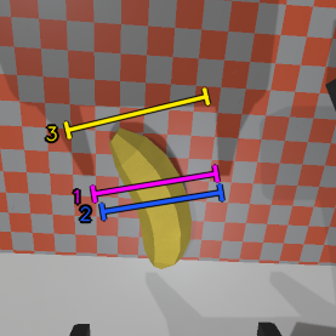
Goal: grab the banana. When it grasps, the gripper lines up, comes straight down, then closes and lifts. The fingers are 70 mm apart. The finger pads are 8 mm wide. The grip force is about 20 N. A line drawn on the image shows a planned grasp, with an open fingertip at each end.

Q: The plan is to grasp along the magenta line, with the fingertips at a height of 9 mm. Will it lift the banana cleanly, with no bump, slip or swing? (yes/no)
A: yes
